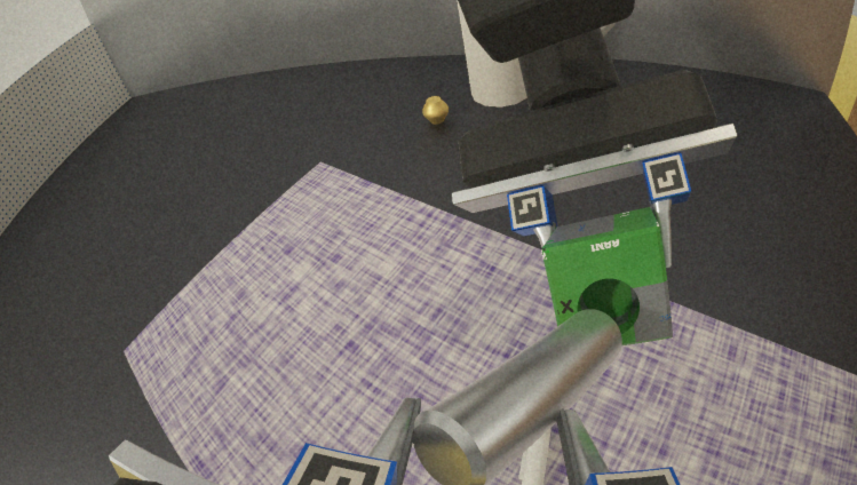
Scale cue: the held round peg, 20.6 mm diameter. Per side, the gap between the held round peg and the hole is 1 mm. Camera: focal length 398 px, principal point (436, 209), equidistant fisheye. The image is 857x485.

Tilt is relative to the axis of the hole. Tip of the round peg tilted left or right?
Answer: Right
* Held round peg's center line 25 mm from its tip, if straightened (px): (587, 377)
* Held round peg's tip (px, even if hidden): (595, 336)
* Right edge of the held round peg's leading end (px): (618, 342)
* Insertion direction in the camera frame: [0.43, -0.17, 0.89]
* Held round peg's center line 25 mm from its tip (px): (559, 368)

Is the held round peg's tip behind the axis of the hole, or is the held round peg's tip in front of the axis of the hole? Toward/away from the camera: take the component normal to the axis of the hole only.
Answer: Behind

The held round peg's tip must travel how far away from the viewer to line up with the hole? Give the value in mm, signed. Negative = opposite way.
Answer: -5
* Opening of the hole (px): (608, 308)

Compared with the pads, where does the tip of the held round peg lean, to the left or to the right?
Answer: Right
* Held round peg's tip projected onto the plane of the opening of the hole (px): (597, 321)
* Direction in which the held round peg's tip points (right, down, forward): [0.71, -0.11, 0.69]

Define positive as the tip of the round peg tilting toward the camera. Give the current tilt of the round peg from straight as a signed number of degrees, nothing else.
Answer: -1.8
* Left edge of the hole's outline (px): (577, 305)
